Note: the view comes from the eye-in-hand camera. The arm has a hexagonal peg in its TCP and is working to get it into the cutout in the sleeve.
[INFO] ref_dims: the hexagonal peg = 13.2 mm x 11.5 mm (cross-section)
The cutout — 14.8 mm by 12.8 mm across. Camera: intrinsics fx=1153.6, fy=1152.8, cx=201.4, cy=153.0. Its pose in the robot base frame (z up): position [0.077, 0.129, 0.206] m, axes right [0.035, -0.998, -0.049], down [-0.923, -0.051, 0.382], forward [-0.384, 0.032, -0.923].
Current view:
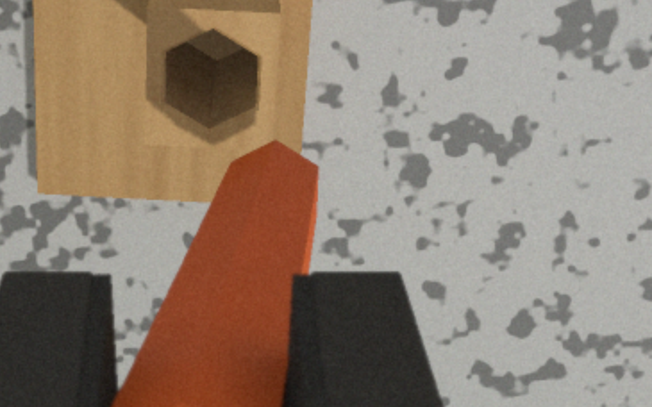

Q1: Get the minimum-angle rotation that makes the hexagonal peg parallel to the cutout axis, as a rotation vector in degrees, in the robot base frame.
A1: [5, -9, 0]
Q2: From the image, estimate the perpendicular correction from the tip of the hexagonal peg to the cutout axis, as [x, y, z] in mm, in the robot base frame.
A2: [9.6, 9.2, 0.0]
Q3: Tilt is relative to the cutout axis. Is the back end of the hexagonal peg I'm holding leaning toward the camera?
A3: Yes.
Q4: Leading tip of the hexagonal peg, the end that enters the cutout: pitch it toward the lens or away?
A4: Toward the lens
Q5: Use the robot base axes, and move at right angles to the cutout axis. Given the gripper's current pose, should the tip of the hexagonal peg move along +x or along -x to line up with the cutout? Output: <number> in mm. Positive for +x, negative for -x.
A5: 9.6
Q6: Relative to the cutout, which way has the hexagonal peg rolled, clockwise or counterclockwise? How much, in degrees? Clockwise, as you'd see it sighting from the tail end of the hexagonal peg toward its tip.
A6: Counterclockwise, 1.9°
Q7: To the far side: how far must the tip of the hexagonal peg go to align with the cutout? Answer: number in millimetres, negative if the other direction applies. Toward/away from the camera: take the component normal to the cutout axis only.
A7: -9.7
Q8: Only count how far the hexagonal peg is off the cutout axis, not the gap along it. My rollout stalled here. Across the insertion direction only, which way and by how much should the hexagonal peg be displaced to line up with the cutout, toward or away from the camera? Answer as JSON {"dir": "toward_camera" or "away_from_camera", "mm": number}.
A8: {"dir": "toward_camera", "mm": 9.7}
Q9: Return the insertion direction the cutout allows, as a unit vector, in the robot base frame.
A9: [0.00, 0.00, -1.00]
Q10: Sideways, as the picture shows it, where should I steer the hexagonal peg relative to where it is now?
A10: Further left
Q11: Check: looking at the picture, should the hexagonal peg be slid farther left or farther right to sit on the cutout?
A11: Farther left
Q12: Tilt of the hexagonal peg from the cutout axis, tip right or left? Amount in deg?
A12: Right, 5.3°
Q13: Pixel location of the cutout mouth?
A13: [210, 80]
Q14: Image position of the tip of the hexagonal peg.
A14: [274, 188]
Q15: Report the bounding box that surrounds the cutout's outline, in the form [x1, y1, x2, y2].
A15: [164, 32, 258, 127]
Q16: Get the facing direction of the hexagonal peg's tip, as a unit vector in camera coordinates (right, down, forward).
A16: [0.13, -0.22, 0.97]
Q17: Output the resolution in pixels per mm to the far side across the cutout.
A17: 6.8
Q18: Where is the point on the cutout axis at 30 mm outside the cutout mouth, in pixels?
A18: [200, 165]
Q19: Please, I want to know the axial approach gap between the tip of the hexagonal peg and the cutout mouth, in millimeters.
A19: 13.9 mm
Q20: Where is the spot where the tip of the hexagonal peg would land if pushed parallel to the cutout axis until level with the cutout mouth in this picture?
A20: [273, 148]
